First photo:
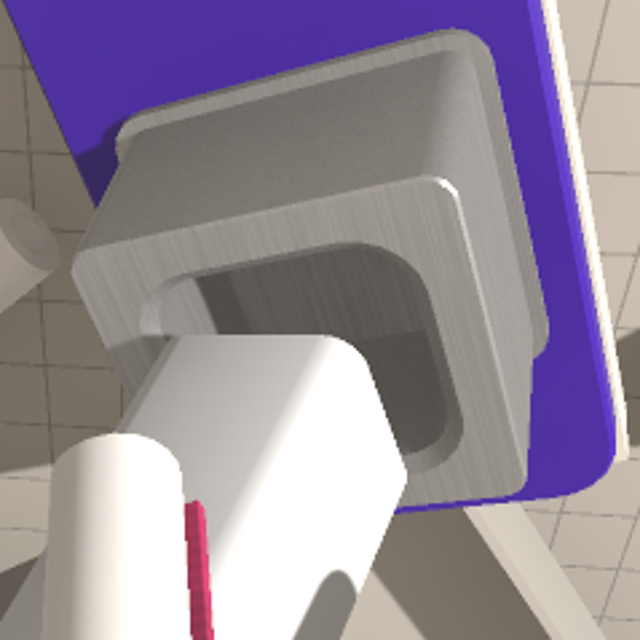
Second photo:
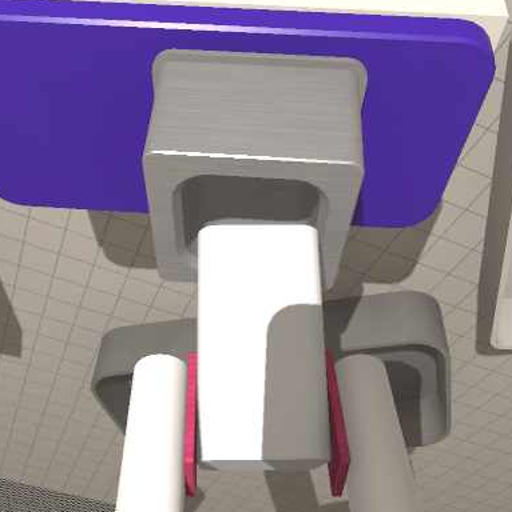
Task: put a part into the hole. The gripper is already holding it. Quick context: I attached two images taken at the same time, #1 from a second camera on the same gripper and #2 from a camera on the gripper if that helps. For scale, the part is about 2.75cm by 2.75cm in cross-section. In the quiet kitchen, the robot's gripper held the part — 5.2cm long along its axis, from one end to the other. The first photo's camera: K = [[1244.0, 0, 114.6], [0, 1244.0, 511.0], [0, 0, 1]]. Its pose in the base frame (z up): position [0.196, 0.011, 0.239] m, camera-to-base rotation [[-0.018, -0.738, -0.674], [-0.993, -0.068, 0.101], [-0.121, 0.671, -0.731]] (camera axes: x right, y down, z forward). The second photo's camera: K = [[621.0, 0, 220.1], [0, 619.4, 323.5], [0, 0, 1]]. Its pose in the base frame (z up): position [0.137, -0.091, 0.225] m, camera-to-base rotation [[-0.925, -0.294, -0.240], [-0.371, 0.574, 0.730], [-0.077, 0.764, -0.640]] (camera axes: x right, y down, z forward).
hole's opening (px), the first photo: (300, 379)
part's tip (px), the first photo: (285, 414)
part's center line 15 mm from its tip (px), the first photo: (240, 503)
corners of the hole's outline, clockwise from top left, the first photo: (138, 297), (397, 246), (457, 458), (222, 486)
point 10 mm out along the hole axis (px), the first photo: (287, 430)
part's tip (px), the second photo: (255, 249)
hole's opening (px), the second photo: (248, 231)
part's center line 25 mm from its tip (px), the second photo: (258, 348)
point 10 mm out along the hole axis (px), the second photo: (246, 263)
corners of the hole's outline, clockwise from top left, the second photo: (178, 179), (324, 187), (307, 274), (185, 266)
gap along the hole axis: 4.2 mm
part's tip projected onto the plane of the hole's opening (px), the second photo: (256, 236)
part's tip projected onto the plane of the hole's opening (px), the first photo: (291, 393)
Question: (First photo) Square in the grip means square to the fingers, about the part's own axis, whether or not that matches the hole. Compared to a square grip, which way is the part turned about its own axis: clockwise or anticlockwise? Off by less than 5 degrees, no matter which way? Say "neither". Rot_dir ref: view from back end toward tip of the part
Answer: neither
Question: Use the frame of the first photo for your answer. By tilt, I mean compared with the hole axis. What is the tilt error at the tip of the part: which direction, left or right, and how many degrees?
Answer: Right, 10°
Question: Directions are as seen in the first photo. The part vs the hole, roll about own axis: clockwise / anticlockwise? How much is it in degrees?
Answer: 0 degrees
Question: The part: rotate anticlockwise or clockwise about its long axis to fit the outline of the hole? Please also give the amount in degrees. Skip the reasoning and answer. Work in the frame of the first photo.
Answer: 0 degrees
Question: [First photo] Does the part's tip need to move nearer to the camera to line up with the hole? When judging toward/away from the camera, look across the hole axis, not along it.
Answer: yes
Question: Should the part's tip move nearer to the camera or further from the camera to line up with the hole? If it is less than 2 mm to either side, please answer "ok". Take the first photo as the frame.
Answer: nearer
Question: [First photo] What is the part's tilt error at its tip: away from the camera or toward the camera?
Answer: The tip is off by 11° toward the camera.
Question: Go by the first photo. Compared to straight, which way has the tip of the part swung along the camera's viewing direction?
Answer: Toward the camera
